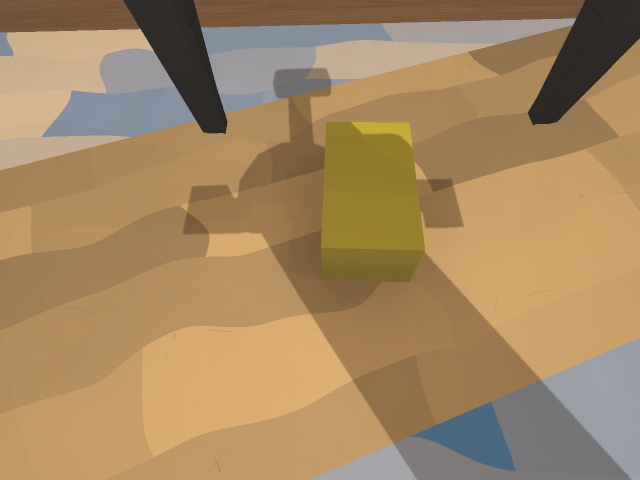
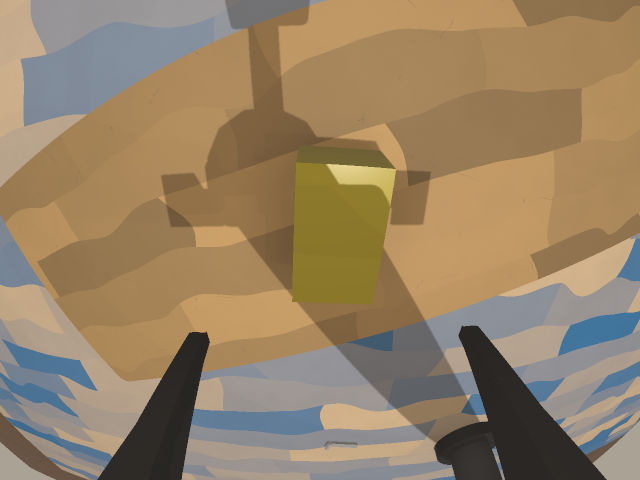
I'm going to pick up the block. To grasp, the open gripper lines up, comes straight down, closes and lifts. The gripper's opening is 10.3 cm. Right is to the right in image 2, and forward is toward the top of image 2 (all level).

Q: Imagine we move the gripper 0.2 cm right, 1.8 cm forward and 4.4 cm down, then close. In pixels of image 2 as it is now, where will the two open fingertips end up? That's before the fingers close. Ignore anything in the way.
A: [227, 243] and [438, 242]

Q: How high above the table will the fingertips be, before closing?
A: 3.8 cm

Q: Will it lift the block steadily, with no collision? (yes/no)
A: no

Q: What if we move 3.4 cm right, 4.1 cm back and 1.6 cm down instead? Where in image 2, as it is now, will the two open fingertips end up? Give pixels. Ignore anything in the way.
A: [298, 371] and [484, 357]

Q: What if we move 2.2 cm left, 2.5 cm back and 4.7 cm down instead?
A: [200, 308] and [382, 307]

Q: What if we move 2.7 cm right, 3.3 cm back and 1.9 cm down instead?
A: [284, 356] and [476, 344]

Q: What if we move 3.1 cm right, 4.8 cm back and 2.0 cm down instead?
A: [293, 373] and [473, 360]
